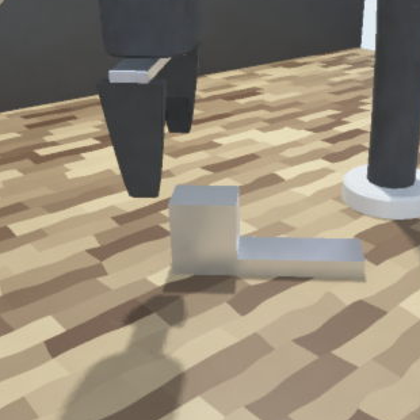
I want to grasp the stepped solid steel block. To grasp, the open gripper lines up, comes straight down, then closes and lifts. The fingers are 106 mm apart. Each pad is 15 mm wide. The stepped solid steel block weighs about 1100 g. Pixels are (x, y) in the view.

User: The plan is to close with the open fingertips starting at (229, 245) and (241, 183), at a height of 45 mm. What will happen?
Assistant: It's held firmly, and lifts cleanly.
